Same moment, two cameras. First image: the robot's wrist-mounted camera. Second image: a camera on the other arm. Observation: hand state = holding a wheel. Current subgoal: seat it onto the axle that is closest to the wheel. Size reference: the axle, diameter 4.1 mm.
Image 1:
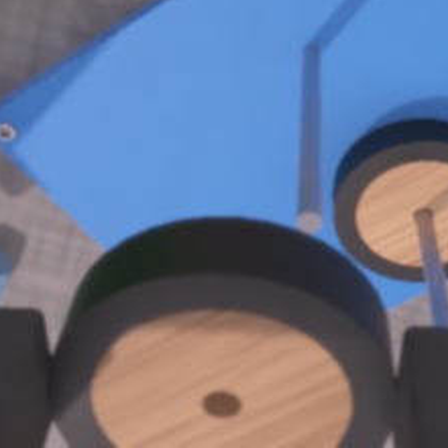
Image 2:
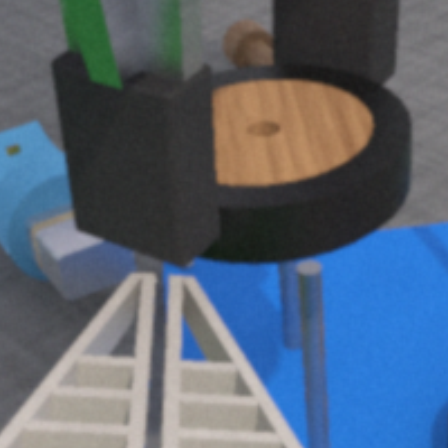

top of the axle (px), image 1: [309, 222]
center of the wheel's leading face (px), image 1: [230, 335]
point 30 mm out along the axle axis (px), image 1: [307, 403]
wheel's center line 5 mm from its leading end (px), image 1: [226, 369]
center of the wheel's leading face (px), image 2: [268, 187]
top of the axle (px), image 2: [308, 267]
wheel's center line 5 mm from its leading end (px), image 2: [265, 157]
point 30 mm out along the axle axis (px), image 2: [299, 102]
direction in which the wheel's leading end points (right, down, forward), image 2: [0.09, 0.77, 0.63]
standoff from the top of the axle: 21 mm
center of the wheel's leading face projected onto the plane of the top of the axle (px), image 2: [277, 300]
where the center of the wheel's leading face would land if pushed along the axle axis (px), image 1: [244, 219]
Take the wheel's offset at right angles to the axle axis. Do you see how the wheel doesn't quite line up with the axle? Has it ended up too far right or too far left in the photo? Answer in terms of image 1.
It's ended up too far left.
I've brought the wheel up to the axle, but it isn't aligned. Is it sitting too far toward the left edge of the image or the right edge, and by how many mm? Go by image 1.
The left edge, 10 mm
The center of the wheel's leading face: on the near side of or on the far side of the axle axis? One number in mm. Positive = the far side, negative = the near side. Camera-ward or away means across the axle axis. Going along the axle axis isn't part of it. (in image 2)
-9
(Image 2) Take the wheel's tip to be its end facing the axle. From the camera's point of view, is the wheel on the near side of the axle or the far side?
The near side.
